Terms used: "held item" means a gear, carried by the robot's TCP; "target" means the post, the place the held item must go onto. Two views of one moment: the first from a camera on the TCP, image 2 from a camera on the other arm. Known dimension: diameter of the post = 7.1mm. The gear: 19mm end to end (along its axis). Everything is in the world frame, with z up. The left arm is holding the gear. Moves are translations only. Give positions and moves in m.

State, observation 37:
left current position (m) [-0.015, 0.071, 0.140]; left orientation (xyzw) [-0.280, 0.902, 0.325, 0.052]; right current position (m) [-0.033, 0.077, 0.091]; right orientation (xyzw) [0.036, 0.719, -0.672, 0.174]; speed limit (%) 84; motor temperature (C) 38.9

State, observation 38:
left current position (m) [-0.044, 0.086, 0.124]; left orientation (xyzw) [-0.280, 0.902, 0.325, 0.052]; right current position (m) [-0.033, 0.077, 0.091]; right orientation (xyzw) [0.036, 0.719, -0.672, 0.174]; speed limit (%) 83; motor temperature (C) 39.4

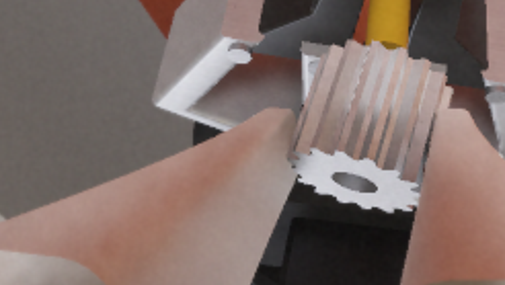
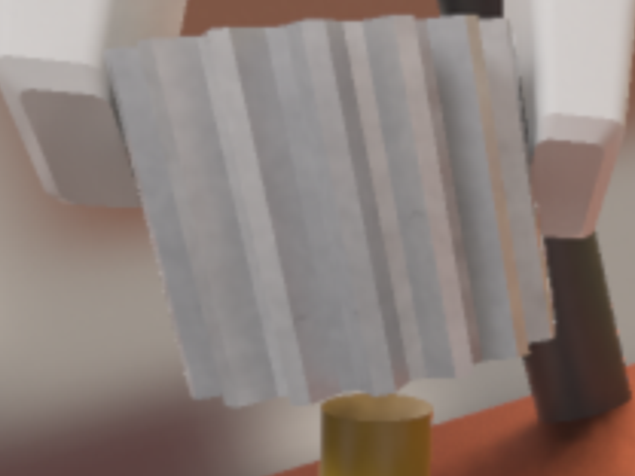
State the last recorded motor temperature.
39.4 C
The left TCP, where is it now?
[-0.044, 0.086, 0.124]
